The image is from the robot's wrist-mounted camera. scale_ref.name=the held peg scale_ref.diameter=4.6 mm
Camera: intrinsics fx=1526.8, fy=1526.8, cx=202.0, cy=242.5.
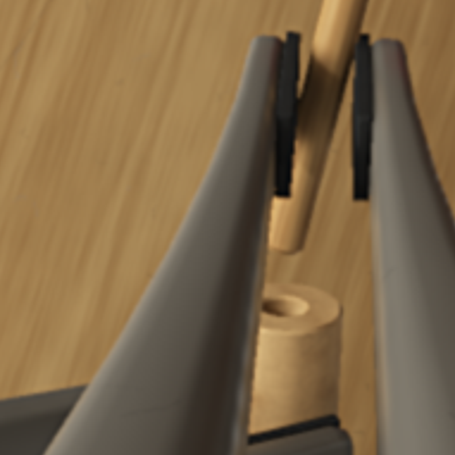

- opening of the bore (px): (282,306)
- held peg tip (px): (282,249)
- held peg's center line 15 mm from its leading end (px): (314,125)
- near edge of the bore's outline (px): (282,315)
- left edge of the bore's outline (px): (260,305)
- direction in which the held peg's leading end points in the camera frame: [-0.22, 0.91, 0.35]
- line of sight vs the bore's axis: 65°
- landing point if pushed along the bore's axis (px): (280,313)
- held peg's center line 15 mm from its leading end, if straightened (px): (286,122)
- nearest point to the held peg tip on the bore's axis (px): (285,242)
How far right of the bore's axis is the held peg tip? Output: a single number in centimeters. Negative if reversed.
-0.03
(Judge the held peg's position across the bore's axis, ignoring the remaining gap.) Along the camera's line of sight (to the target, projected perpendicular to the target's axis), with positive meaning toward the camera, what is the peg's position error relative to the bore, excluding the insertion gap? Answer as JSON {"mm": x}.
{"mm": 2.1}
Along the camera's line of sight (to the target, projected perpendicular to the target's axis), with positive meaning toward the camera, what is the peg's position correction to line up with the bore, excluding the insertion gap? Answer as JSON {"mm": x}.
{"mm": -2.1}
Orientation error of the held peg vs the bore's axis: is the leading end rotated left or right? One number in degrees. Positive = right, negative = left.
-12
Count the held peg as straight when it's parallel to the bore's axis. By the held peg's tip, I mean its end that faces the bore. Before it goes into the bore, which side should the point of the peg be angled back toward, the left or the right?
It should be angled back toward the right.
